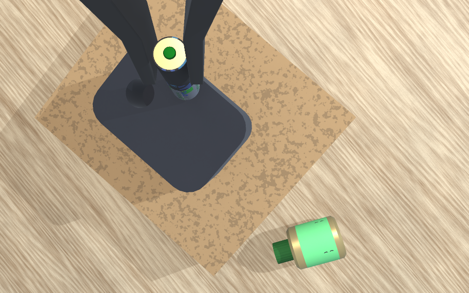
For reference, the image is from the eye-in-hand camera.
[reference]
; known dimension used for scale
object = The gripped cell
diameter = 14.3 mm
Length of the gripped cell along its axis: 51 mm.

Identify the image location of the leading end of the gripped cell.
[185, 86]

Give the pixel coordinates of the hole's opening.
[139, 93]

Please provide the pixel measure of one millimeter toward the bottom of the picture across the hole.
1.9

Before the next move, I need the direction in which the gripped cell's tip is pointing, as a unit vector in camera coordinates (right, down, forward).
[0.00, 0.11, 0.99]

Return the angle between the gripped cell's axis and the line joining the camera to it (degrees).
16

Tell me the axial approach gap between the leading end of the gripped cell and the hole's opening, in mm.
3.1

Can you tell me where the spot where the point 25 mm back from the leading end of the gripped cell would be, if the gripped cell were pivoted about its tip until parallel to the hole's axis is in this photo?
[172, 82]

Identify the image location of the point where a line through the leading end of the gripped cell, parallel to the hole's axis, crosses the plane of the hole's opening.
[187, 87]

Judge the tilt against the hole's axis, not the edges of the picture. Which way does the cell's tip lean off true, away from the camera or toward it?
Away

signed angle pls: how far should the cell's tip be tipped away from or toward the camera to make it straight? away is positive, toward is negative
-4°

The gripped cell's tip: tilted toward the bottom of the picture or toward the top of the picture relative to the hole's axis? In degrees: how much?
11 degrees down

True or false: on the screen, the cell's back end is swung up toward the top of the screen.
True

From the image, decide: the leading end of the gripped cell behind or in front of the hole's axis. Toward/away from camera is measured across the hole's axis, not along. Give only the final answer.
in front

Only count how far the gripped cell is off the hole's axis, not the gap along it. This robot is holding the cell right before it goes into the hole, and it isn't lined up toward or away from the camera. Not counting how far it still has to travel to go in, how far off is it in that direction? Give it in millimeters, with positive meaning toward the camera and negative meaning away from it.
+24.3 mm
